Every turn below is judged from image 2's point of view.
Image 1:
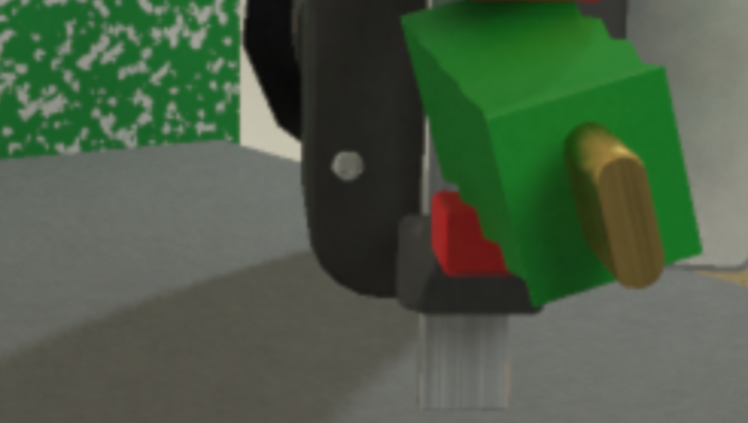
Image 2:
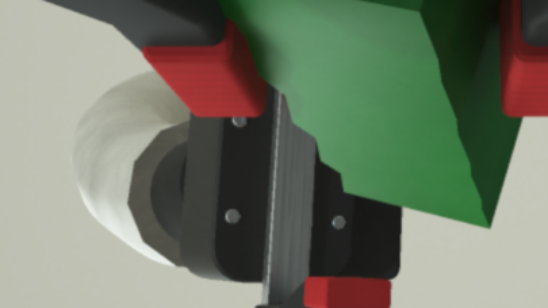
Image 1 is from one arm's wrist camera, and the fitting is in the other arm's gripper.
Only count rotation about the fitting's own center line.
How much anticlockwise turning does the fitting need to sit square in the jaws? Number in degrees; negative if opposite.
+17
